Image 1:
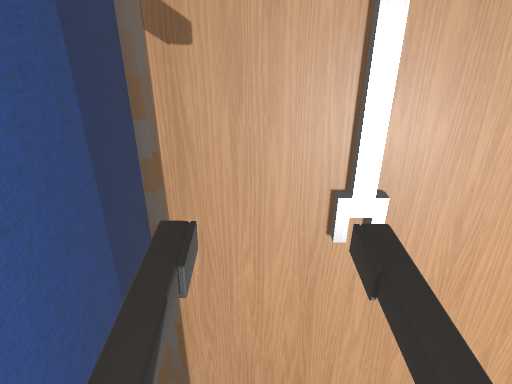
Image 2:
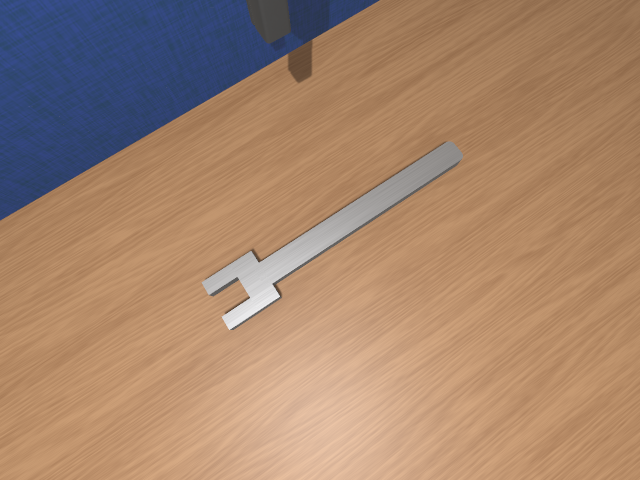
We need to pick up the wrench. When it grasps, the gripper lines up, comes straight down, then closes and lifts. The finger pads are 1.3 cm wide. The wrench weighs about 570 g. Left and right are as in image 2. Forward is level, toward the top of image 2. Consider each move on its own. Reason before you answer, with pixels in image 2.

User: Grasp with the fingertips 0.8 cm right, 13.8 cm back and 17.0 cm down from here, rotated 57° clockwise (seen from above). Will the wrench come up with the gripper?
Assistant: Open fingertips: (266, 336) and (298, 270)
Their height above the table: 0.8 cm
Way in: a finger hits the wrench at (293, 265).
Answer: No

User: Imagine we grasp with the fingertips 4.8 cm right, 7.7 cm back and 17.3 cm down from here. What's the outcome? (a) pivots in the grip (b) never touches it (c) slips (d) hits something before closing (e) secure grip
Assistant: Open fingertips: (313, 205) and (350, 260)
Their height above the table: 0.5 cm
Way in: clear.
The fingers overlap it by 0.8 cm from their tips.
Width at the pads: 2.0 cm
Once gripped, the pads press on it head-on.
Weight: about 570 g
Center of mass: (331, 232), 0.1 cm horizontally from the middle of where it's gripped
The pads can hold that.
Answer: e

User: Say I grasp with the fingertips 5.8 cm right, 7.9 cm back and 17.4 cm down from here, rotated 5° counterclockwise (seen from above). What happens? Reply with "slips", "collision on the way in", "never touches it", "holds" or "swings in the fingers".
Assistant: Open fingertips: (322, 208) and (365, 260)
Their height above the table: 0.4 cm
Way in: clear.
The fingers overlap it by 0.8 cm from their tips.
Width at the pads: 2.1 cm
Once gripped, the pads press on it head-on.
Weight: about 570 g
Center of mass: (331, 232), 0.8 cm horizontally from the middle of where it's gripped
The pads can hold that.
Answer: holds
